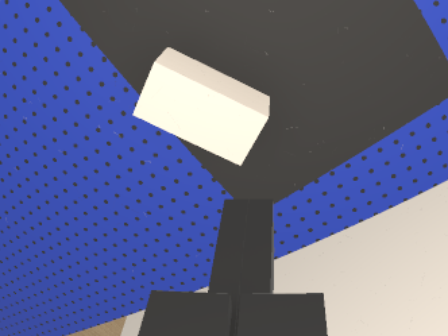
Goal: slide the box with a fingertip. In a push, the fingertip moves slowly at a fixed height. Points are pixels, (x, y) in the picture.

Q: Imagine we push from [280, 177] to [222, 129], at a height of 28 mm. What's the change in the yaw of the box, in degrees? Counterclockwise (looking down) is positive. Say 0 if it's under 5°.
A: 0
